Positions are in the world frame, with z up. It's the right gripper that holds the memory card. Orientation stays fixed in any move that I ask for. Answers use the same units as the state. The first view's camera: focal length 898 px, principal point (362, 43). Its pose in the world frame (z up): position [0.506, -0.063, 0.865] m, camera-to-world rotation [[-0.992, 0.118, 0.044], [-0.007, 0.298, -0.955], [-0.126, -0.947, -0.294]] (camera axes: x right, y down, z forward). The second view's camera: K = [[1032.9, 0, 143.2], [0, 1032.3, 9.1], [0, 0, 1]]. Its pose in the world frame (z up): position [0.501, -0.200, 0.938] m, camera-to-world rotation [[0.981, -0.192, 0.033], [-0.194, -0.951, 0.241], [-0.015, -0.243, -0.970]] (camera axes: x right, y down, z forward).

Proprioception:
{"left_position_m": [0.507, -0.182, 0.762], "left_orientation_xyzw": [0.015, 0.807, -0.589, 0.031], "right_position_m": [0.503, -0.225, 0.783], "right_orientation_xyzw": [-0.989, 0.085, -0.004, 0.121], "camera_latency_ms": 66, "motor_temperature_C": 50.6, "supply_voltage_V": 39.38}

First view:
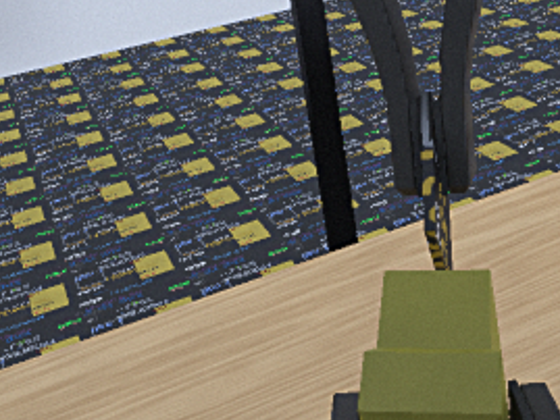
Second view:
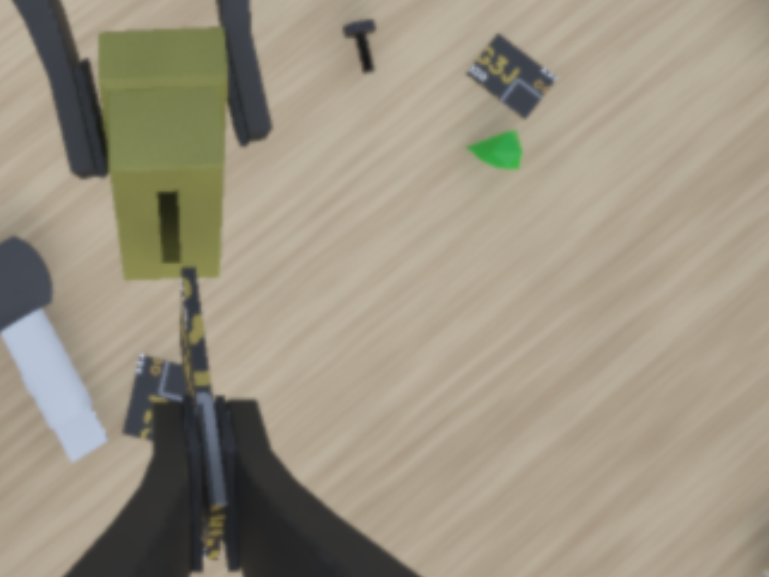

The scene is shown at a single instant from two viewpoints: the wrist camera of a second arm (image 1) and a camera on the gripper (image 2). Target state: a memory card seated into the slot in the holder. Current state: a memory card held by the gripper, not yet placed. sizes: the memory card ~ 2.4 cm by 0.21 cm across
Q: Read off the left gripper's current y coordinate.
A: -0.182 m
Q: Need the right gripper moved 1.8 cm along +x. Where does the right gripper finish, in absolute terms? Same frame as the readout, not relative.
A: [0.521, -0.225, 0.783]
